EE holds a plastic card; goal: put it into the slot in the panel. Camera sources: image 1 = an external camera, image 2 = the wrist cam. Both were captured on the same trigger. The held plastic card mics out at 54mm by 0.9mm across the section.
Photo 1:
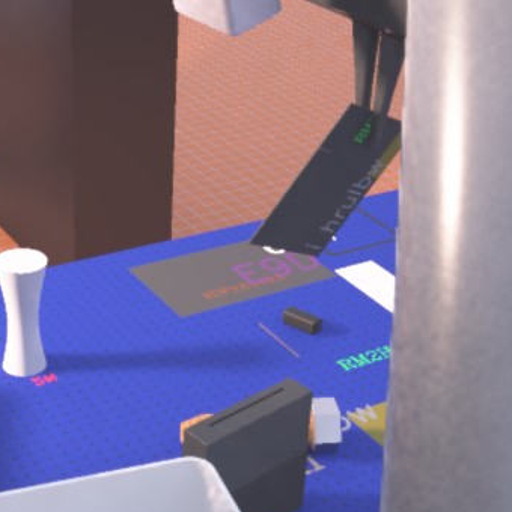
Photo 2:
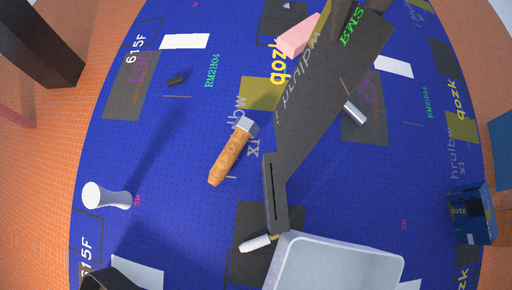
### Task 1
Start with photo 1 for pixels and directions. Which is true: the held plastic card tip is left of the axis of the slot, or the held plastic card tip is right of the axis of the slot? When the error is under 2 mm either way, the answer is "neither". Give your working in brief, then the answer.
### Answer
Bottom at (283, 250), slot at (248, 406)
Gap along the axis ≈ 85.8 mm
Pushed straight in, it lands at (271, 391)
Its miss has a component of 22.5 px right
Scale that way ≈ 1.87 px/mm
Offset = 22.5 / 1.87 = 12.0 mm
Answer: right
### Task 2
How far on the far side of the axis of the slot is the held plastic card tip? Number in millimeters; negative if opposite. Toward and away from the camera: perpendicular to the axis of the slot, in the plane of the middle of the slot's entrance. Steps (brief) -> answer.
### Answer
Bottom at (283, 250), slot at (248, 406)
Gap along the axis ≈ 85.8 mm
Pushed straight in, it lands at (271, 391)
Its miss has a component of 16.8 px away from the camera
Scale that way ≈ 1.05 px/mm
Offset = 16.8 / 1.05 = 16.0 mm
Answer: +16.0
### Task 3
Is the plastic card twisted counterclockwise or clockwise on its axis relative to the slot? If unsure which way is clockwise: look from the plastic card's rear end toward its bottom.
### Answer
clockwise
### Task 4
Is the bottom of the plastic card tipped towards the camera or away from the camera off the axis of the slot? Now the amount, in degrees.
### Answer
towards, 2°
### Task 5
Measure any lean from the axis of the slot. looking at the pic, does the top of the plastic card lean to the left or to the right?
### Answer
right
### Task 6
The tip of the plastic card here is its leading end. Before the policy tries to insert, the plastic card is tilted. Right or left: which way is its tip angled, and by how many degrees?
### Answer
Left, 30 degrees
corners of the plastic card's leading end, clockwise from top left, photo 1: (249, 243), (315, 255), (316, 257), (250, 244)
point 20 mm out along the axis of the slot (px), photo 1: (250, 374)
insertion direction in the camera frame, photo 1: [-0.07, 0.86, 0.50]
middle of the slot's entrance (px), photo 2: (273, 191)
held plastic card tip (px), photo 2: (276, 145)
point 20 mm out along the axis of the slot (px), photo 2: (275, 189)
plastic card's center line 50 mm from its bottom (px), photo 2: (317, 74)
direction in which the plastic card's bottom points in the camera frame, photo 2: [-0.30, 0.62, 0.73]
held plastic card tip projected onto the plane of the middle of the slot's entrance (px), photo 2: (269, 170)
